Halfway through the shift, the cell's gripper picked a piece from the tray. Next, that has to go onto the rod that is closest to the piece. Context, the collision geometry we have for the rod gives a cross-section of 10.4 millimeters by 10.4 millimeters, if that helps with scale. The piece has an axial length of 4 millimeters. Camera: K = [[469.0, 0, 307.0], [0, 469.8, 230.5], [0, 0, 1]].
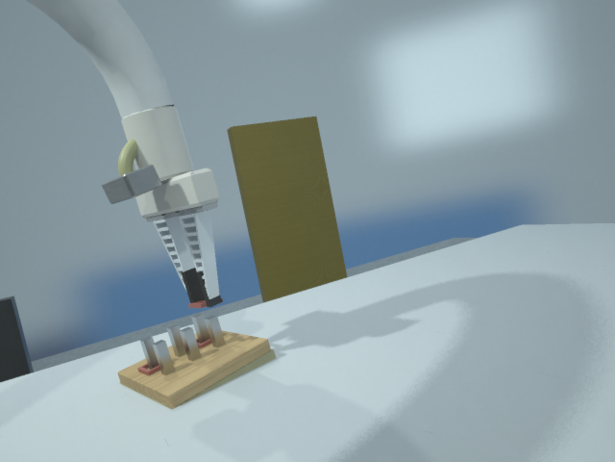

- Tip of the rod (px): (210, 317)
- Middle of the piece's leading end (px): (206, 305)
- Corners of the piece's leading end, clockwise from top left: (188, 308), (210, 302), (223, 302), (200, 308)
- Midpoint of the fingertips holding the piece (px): (206, 303)
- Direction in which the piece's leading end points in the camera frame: [0.17, 0.99, 0.00]
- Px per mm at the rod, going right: 0.9
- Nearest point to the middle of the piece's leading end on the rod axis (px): (207, 304)
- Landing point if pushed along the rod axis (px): (209, 317)

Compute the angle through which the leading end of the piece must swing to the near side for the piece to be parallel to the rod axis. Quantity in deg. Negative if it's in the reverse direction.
-7

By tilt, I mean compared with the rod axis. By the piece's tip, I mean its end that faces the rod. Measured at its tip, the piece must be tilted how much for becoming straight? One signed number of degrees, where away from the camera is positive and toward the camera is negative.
+7°

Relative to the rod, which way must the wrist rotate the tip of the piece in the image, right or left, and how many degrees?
Right, 7 degrees

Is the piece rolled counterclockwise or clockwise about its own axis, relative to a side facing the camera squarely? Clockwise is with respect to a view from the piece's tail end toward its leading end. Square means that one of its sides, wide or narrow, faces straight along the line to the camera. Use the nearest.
Counterclockwise

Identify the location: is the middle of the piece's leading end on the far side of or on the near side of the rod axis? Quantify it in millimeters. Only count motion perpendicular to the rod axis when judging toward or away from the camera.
Unclear from this view: somewhere between 12.0 mm to the near side and 6.0 mm to the far side. A closer look or another angle would help.
